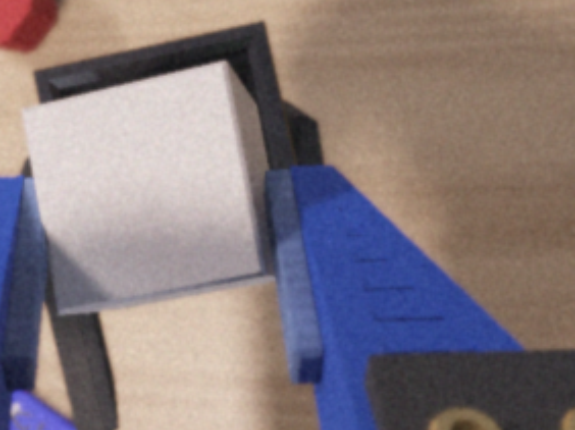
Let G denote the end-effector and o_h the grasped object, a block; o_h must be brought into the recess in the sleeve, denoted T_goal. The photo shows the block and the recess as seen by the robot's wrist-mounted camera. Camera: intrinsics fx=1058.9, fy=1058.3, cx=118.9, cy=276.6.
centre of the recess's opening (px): (173, 159)
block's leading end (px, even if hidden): (188, 209)
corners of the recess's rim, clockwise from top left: (58, 86), (247, 45), (289, 233), (98, 274)
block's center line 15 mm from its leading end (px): (160, 198)
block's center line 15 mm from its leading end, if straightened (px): (192, 189)
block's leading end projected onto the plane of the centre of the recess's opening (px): (187, 214)
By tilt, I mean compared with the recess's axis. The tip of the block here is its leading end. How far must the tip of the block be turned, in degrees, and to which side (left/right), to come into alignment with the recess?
12 degrees, left
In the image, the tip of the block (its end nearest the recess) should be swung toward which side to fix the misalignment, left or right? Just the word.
left
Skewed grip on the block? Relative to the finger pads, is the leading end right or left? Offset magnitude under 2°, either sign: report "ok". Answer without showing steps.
right
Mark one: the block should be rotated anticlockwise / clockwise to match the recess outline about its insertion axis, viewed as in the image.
anticlockwise
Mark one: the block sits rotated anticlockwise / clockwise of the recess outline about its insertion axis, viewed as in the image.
clockwise
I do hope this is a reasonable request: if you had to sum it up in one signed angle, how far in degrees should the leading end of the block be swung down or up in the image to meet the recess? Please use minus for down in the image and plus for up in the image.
-3°
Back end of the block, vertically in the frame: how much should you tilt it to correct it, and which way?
3°, up
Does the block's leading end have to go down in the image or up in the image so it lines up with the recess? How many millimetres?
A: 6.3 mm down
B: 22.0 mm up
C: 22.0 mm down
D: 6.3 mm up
D
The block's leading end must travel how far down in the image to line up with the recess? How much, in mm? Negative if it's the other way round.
-6.3
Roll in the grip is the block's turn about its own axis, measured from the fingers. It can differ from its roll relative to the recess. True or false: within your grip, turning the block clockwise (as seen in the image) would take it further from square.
False
